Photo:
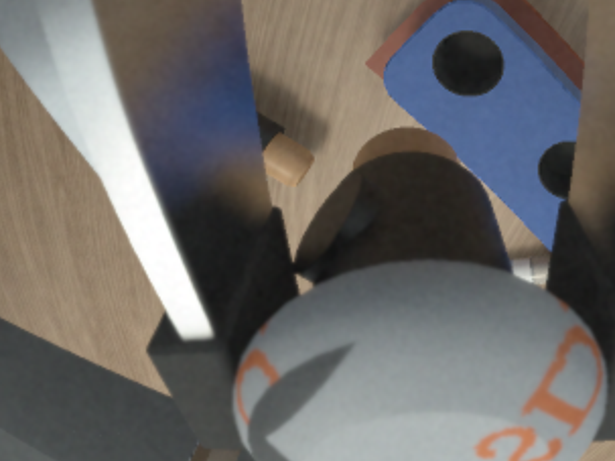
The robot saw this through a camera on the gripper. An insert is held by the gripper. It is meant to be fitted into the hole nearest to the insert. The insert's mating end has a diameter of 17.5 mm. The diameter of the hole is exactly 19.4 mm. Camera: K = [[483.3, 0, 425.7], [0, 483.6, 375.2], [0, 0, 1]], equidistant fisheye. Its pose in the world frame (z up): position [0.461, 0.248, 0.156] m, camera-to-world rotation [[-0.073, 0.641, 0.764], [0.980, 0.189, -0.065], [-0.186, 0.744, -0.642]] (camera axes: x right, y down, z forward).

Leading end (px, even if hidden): [405, 167]
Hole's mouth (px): [467, 64]
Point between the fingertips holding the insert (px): [424, 362]
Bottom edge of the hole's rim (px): [466, 94]
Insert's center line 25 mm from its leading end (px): [411, 257]
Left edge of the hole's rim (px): [434, 62]
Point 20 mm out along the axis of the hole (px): [458, 79]
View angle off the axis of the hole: 14°
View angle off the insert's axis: 26°
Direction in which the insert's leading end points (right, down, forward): [-0.06, -0.78, 0.63]

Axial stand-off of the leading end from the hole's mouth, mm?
Hard to tell from nearly end-on: roughly 63 to 79 mm. A side view would settle it.
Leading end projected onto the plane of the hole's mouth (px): [460, 73]
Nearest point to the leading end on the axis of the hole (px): [418, 151]

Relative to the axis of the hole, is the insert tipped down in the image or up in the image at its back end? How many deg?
2° down

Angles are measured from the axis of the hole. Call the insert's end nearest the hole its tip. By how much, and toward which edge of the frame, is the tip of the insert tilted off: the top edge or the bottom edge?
2° toward the top edge

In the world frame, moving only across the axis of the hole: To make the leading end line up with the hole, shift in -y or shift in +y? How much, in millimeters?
1.9 mm +y

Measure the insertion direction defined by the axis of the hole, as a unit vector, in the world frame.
[0.00, 0.00, -1.00]

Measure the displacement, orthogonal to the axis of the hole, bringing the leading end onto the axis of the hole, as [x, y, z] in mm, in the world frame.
[-3.3, 1.9, 0.0]

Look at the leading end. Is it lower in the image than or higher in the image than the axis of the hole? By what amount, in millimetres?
3.1 mm lower

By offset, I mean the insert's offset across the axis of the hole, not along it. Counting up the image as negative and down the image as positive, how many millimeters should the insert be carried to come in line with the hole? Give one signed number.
-3.1 mm
